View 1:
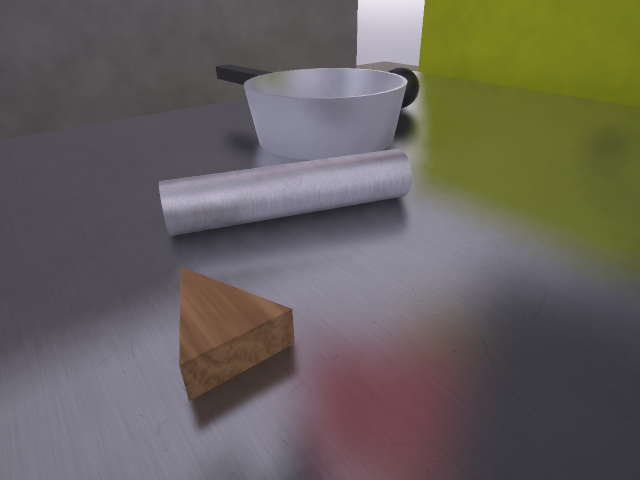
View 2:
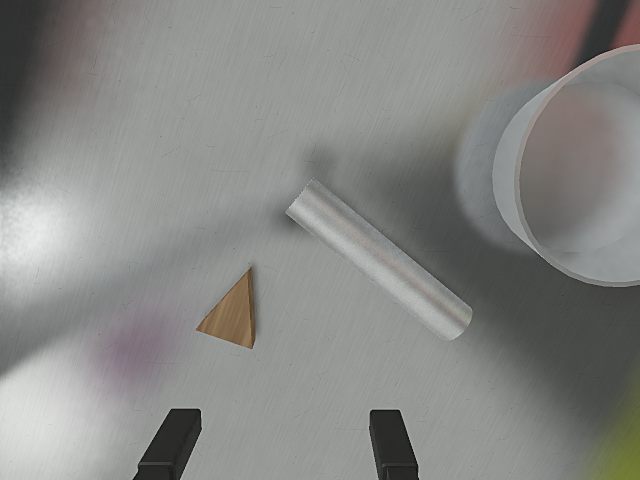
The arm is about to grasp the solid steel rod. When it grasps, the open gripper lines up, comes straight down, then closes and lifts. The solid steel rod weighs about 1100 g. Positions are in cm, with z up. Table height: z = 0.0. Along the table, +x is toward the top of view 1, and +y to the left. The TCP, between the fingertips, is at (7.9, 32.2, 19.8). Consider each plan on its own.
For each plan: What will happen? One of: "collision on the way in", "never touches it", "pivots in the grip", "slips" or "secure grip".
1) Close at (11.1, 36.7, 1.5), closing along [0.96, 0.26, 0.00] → pivots in the grip
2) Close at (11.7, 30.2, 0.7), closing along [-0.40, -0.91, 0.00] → collision on the way in
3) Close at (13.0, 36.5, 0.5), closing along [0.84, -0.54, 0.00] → slips
